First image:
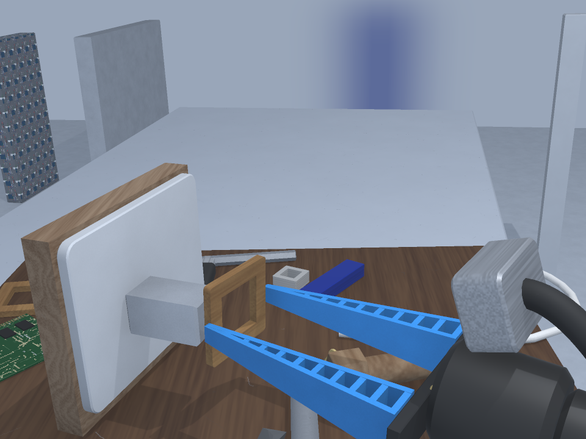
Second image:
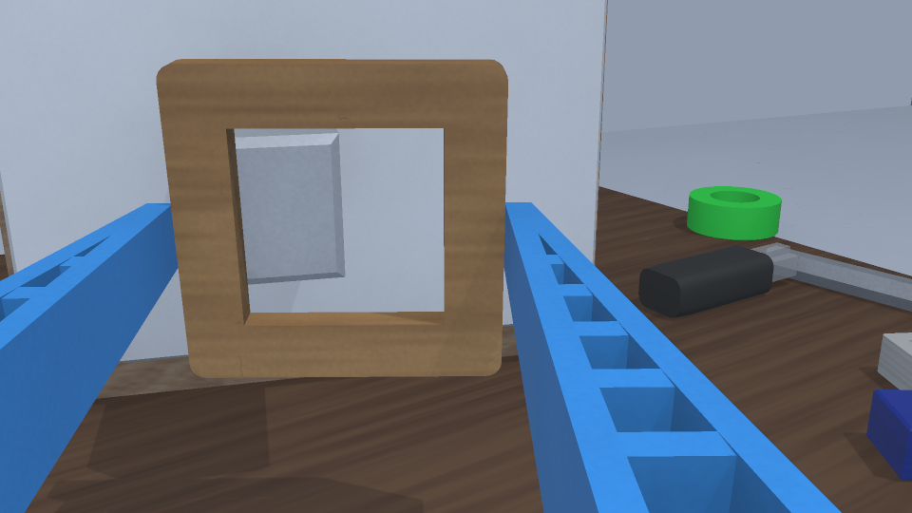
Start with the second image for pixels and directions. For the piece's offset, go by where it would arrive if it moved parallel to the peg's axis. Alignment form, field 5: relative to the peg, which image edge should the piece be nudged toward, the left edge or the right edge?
Left edge
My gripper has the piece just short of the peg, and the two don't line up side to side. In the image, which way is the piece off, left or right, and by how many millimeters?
Right, 12 mm
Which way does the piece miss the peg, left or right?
right
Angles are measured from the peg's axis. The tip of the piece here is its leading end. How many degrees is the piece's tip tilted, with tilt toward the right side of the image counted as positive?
12°
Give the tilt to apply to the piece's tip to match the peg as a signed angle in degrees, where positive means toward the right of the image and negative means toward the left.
-12°
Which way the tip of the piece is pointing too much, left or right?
It points too much to the right.
